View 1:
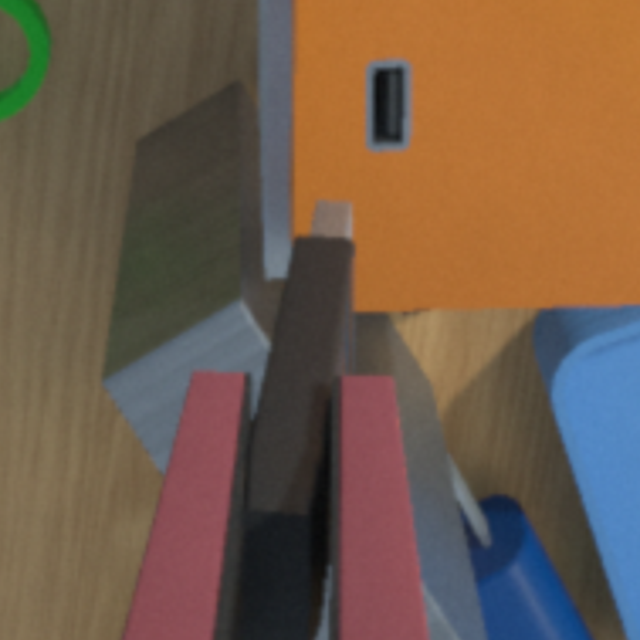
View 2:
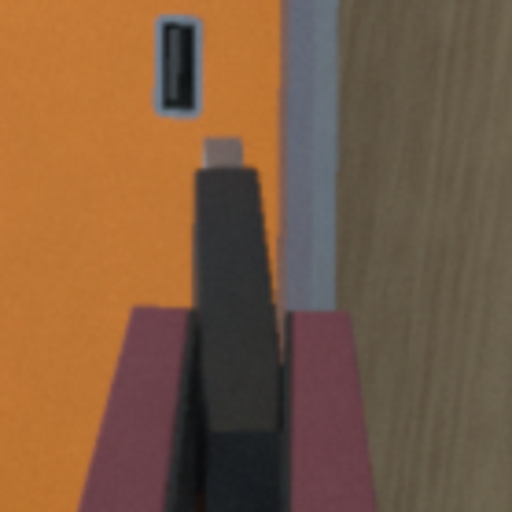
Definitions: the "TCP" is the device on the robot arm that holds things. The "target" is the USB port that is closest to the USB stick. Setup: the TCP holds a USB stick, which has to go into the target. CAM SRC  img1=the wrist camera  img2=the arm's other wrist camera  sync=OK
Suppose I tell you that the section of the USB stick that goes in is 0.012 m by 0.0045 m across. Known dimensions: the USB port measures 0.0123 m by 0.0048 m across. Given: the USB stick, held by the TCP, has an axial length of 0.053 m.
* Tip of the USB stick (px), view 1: [333, 246]
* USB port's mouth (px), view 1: [388, 105]
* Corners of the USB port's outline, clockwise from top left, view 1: [373, 67], [404, 66], [403, 144], [372, 144]
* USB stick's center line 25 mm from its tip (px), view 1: [311, 376]
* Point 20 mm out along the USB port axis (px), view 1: [404, 174]
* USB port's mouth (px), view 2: [178, 66]
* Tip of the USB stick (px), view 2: [221, 188]
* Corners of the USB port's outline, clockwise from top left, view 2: [162, 21], [195, 23], [194, 111], [161, 109]
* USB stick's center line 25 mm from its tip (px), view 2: [229, 313]
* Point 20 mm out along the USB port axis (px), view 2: [152, 127]
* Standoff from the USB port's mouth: 3.60 cm
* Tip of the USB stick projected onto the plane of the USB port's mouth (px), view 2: [256, 67]
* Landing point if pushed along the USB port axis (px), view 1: [316, 109]
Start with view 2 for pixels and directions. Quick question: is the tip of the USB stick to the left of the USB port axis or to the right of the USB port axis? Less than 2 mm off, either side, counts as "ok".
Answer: Right
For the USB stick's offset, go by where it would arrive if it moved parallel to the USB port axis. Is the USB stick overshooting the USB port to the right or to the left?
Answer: right
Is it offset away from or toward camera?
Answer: Toward
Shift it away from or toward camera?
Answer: Away
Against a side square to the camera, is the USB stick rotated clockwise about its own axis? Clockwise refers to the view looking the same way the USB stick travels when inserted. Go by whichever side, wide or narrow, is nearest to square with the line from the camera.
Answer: Yes
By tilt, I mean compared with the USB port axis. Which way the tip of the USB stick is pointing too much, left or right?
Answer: It points too much to the left.
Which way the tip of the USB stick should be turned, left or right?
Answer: It should be turned to the right.
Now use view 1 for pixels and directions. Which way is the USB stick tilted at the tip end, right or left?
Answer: Right
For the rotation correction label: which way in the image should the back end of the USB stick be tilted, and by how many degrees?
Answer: Right, 9.3°
